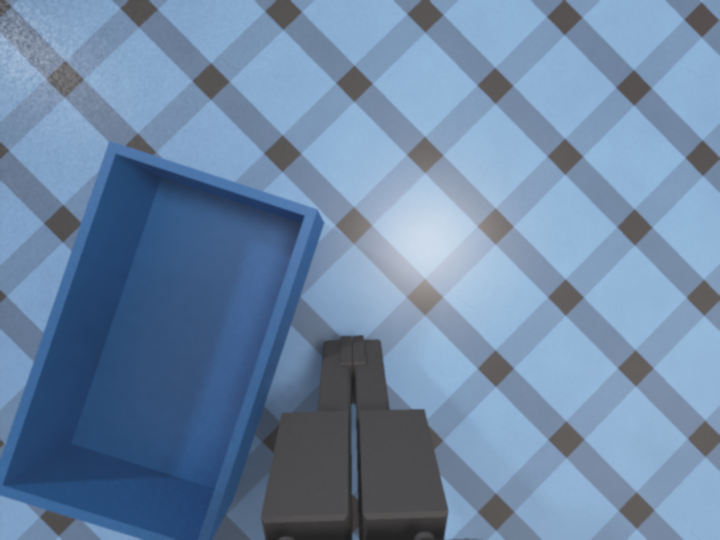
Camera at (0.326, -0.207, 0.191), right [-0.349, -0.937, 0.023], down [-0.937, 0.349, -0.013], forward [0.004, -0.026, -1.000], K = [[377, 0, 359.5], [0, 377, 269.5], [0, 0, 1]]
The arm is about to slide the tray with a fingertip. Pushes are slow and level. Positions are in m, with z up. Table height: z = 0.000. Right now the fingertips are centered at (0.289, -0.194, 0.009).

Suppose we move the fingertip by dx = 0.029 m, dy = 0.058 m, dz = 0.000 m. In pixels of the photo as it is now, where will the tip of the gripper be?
(217, 340)

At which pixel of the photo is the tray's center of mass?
(184, 337)

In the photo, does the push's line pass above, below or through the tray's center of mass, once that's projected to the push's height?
Through it

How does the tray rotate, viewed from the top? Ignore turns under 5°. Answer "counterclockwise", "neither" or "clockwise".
neither
